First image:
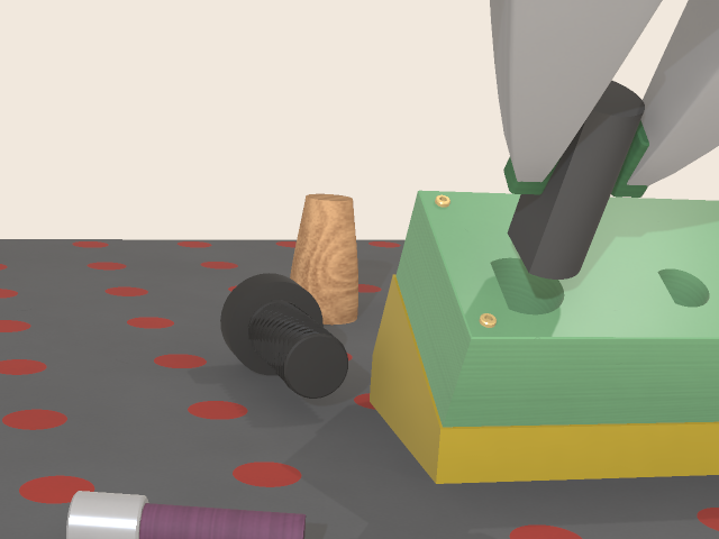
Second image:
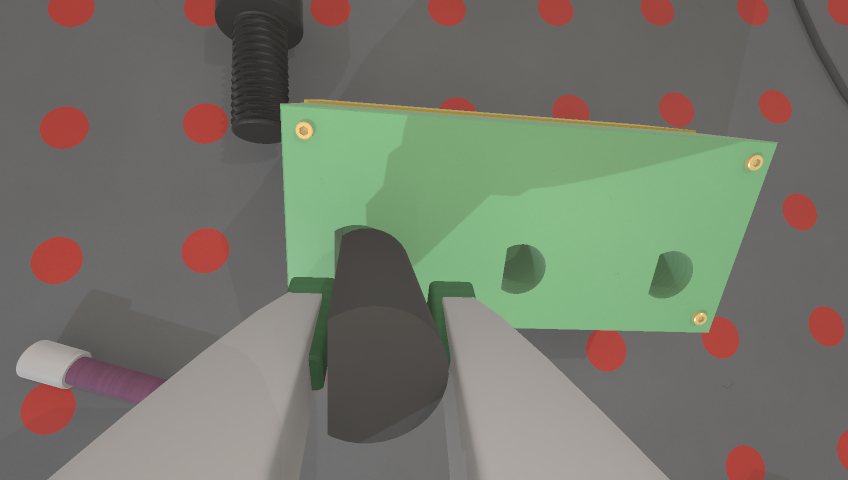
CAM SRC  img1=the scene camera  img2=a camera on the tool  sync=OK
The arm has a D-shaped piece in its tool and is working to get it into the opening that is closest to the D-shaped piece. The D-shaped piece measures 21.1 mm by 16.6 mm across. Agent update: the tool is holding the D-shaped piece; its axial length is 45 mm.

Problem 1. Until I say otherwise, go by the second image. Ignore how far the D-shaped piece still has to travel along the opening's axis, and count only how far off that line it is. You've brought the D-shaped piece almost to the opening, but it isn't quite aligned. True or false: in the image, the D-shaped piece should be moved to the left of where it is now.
True

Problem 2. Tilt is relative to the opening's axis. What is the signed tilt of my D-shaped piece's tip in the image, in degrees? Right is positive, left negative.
-3.3°

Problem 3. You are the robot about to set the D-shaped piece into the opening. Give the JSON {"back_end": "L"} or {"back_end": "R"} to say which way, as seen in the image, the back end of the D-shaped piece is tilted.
{"back_end": "R"}

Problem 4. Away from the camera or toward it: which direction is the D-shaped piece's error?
Toward the camera.

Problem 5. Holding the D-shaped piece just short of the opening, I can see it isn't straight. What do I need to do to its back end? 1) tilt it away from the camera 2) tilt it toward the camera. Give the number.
1
